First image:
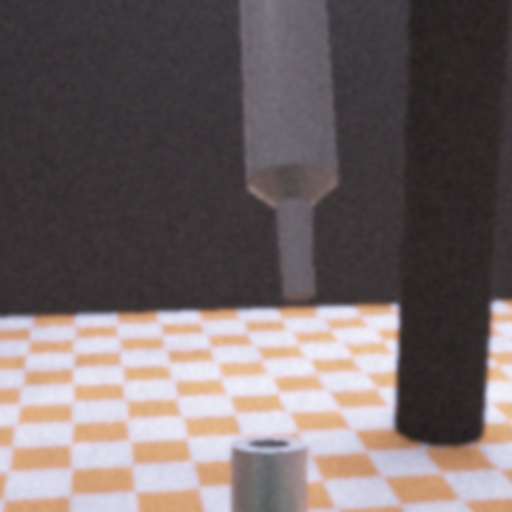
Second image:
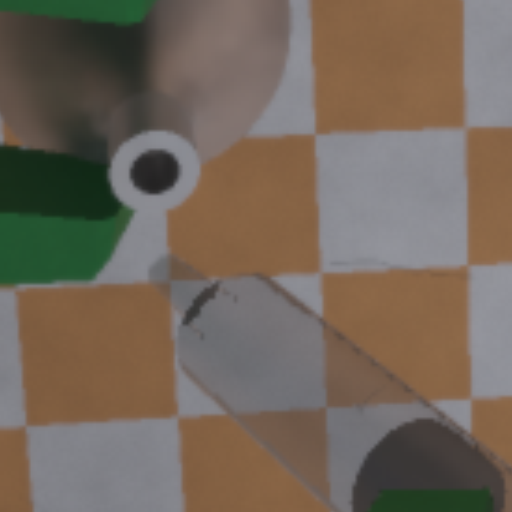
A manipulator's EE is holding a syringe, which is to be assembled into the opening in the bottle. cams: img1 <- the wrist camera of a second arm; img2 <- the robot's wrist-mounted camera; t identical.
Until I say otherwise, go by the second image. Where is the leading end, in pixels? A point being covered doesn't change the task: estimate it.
(165, 271)

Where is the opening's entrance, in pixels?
(155, 171)

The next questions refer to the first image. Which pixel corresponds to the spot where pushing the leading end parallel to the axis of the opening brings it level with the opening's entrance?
(298, 442)

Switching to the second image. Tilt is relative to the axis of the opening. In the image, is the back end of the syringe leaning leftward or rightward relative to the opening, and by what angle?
Rightward, 21°

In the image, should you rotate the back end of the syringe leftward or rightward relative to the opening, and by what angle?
Leftward, 21°

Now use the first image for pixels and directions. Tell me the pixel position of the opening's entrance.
(268, 443)

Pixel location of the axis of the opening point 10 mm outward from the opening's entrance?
(268, 354)

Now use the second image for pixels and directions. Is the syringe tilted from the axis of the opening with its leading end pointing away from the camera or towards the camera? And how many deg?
towards, 3°

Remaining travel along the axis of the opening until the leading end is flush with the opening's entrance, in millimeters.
17 mm

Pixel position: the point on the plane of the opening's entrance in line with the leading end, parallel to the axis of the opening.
(157, 202)

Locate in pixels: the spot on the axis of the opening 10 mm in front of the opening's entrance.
(160, 210)

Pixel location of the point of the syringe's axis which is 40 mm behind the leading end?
(388, 462)

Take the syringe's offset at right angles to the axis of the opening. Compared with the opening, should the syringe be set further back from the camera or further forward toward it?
Further forward

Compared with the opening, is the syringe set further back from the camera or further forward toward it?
Further back

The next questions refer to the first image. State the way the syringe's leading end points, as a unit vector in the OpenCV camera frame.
[0.04, 0.93, -0.35]

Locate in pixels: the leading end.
(298, 296)

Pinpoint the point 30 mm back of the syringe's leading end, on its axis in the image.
(286, 63)

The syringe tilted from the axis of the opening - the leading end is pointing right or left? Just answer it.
right

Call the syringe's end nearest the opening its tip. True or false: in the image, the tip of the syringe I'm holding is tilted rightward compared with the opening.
True
